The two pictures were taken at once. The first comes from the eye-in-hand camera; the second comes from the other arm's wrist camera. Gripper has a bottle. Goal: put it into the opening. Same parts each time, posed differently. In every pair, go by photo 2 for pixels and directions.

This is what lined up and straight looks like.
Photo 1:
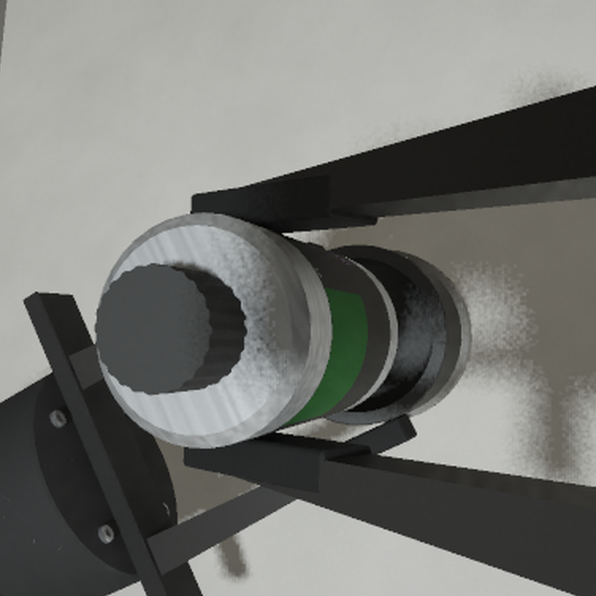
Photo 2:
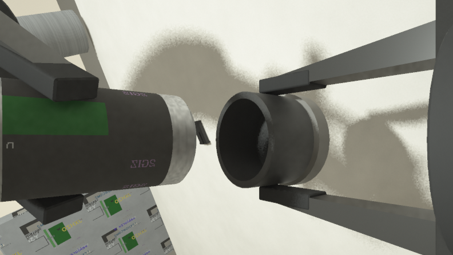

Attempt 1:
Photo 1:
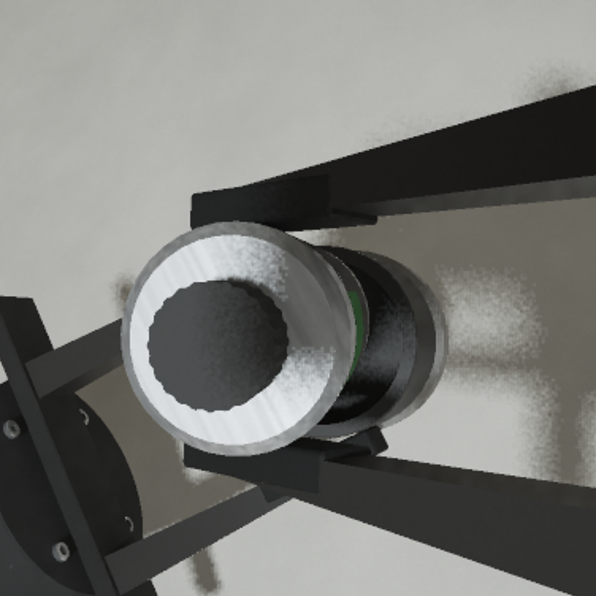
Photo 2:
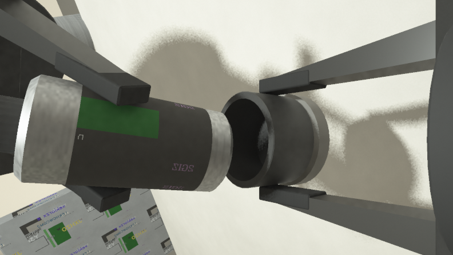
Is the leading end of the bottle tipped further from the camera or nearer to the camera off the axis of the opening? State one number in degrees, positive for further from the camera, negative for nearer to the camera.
-7.8
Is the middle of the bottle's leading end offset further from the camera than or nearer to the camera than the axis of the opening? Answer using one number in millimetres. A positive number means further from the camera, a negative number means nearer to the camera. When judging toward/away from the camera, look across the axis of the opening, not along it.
-0.3
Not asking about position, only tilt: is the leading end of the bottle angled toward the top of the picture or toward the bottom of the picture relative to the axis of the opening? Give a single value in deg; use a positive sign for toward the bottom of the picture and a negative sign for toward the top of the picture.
+8.3
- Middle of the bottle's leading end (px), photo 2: x=216, y=151

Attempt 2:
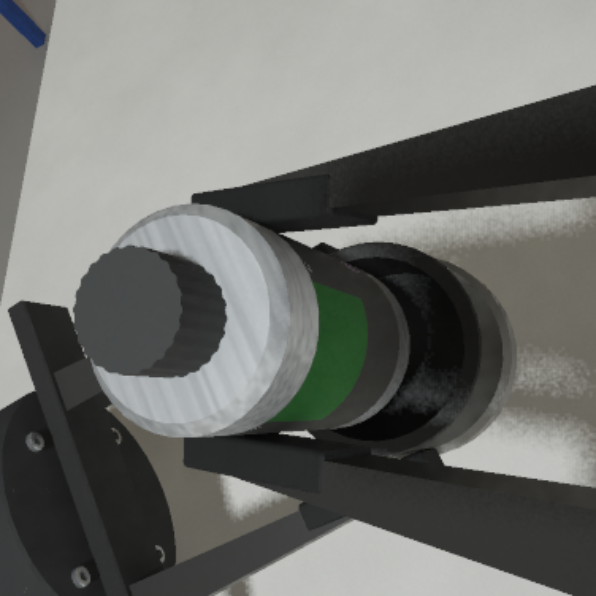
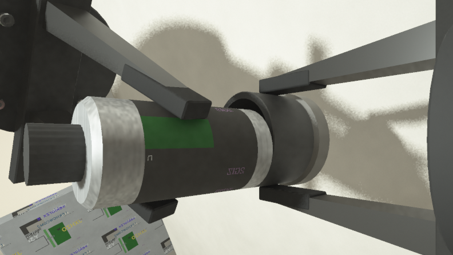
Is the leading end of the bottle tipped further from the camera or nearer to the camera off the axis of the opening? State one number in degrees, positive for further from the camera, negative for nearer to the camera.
+0.4
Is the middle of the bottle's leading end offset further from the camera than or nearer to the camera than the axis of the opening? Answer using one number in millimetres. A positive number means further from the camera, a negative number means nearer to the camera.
-6.8
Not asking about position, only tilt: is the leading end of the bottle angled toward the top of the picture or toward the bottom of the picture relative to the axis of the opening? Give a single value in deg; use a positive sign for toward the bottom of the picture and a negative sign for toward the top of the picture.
0.0
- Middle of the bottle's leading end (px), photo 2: x=249, y=148

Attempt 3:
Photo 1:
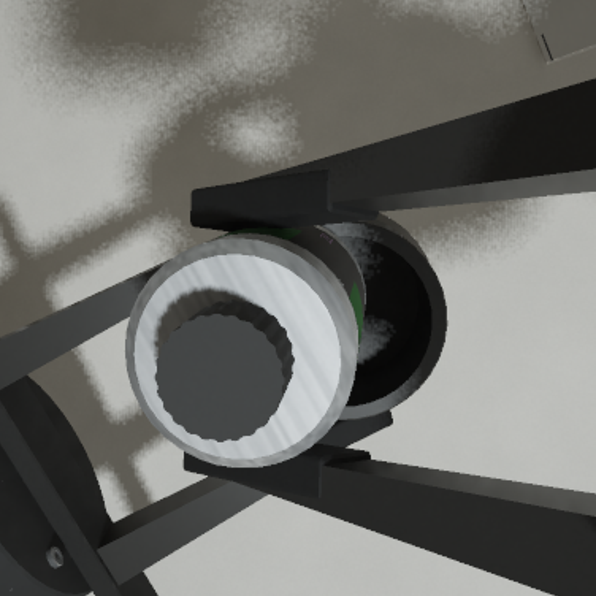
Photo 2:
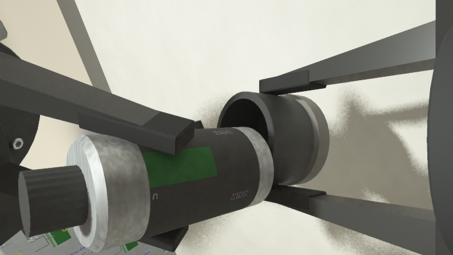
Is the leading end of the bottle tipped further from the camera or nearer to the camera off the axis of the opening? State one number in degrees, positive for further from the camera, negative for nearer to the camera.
+3.4
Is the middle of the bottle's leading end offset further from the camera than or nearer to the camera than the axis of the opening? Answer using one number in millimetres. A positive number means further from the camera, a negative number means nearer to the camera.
-7.0
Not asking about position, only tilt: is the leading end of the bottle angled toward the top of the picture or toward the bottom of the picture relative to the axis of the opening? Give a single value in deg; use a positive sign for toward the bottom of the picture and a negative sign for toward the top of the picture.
-4.0
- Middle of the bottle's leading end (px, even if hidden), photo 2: x=249, y=165
